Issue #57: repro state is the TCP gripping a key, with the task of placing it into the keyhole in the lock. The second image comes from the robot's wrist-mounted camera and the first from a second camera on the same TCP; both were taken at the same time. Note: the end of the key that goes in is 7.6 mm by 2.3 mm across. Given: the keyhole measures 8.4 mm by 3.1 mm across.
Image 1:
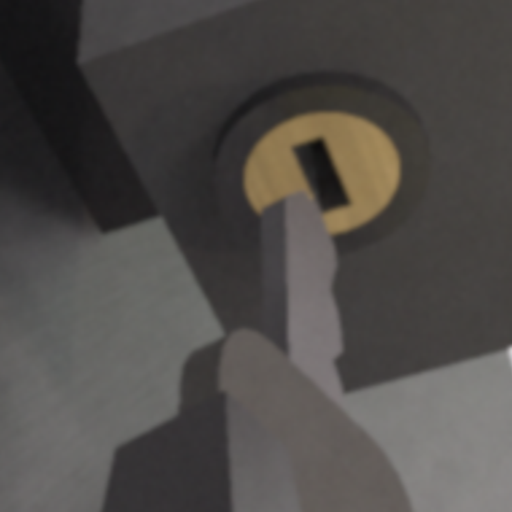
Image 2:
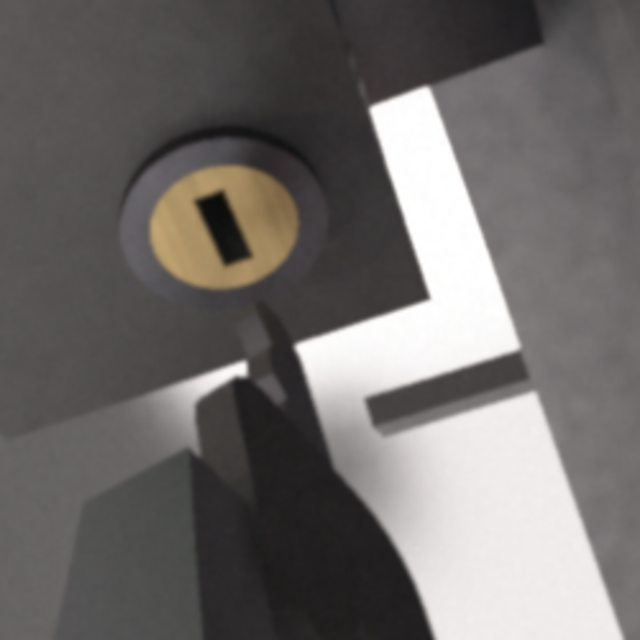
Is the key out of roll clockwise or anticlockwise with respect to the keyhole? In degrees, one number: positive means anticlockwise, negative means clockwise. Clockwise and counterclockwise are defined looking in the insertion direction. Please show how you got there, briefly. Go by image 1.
Across its leading end, its midline runs from (287, 209) to (310, 197)
Matched to the keyhole, that would run from (286, 207) to (312, 200)
So it's rolled about 15° anticlockwise
Final answer: +15
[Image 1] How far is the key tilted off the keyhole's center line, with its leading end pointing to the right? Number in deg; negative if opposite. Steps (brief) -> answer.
Leading end at (299, 203)
20 mm back along its center line: (305, 394)
If it were straight, that would be at (318, 378)
The difference has a component of 15.5 px to the left
At about 13.86 px/mm, that's 15.5 / 13.86 = 1.1 mm
Its back end leans asin(1.1 / 20) = 3° that way, so its leading end points to the right
Final answer: +3
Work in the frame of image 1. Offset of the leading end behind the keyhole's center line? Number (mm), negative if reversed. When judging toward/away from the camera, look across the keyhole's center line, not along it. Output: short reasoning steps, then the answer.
Image 1: leading end at (299, 203), keyhole at (321, 175)
Image 2: leading end at (261, 315), keyhole at (223, 228)
Let g be the gap along the axis, d the offset away from image 1's camera, and s the offset to the right in image 1
s ≈ -2.2 mm
In image 1 it looks 2.0 mm out along the axis: 0.62 g + 0.78 d + 0.01 s = 2.0
In image 2 it looks 8.1 mm out along the axis: 0.57 g - 0.82 d + 0.01 s = 8.1
Solving: g = 8.4 mm, d = -4.1 mm
Final answer: -4.1
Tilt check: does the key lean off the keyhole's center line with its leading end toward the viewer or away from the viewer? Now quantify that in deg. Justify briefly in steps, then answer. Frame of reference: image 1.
If it were straight, the key would be seen about 39° from end-on
It's seen about 44° from end-on
Its back end leans 44 - 39 = 5° away from the viewer, so its leading end points toward the viewer
Final answer: 5° toward
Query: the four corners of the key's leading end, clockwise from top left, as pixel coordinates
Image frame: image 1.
(279, 201), (303, 189), (318, 206), (295, 217)
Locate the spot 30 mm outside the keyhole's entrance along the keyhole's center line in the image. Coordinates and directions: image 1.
(355, 429)
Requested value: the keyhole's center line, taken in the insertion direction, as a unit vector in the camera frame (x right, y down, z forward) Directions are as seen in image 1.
[0.02, -0.67, 0.74]
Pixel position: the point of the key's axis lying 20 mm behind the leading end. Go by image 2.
(299, 456)
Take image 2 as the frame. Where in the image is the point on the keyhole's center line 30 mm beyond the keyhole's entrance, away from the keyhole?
(255, 454)
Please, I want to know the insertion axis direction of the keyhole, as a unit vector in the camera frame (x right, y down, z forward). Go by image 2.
[-0.01, -0.63, 0.78]
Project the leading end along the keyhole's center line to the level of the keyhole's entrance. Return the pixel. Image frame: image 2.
(252, 260)
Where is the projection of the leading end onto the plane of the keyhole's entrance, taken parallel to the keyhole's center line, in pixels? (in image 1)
(292, 142)
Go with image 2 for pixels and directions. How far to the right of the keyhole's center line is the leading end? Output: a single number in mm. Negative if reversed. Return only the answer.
+2.2
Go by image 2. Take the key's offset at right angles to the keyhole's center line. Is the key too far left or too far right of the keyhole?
right
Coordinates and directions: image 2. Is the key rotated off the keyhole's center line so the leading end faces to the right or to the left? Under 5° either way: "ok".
ok
